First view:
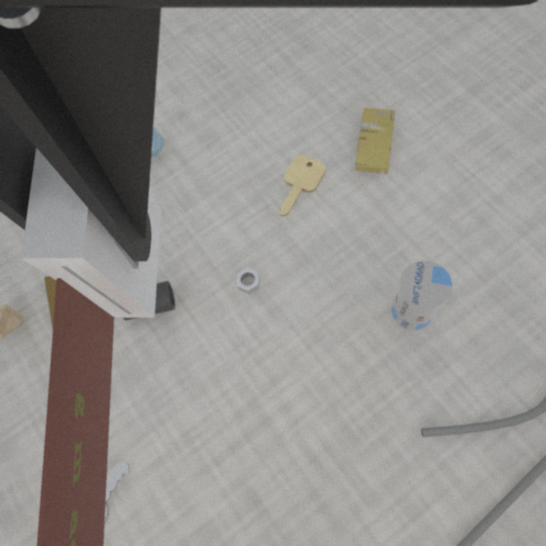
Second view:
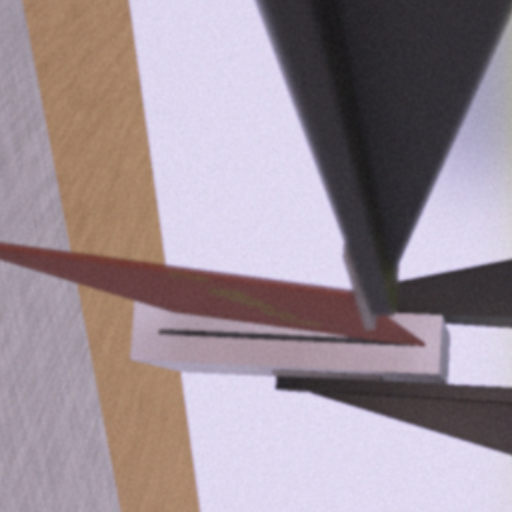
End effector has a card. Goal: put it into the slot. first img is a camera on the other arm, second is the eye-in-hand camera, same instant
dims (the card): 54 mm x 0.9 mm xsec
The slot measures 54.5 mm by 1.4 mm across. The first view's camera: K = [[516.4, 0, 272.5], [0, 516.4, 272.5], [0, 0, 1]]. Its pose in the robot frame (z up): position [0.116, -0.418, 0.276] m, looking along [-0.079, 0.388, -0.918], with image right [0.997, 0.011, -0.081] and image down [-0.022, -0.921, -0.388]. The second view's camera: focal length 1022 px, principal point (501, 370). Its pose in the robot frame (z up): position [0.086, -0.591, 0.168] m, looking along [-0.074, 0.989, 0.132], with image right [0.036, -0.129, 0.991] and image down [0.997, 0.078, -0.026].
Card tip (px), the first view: (91, 301)
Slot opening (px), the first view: (103, 294)
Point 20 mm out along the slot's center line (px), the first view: (96, 371)
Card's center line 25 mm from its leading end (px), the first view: (85, 401)
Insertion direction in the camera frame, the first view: [0.00, -0.96, 0.27]
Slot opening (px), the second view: (286, 337)
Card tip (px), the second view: (299, 327)
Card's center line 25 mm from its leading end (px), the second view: (267, 315)
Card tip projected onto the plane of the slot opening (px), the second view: (301, 329)
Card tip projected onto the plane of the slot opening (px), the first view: (92, 292)

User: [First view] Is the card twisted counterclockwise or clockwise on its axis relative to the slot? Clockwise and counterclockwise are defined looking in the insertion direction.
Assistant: Clockwise

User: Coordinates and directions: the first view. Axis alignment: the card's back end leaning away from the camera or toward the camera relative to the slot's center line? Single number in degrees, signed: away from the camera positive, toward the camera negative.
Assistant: 1

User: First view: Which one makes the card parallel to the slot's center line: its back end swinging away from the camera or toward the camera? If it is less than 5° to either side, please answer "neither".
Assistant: neither

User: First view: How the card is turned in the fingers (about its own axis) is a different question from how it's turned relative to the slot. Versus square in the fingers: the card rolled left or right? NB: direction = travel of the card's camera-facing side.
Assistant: Right

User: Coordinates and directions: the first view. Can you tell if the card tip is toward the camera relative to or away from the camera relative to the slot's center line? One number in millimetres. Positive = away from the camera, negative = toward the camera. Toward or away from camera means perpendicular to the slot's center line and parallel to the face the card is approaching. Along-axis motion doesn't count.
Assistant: -2.3
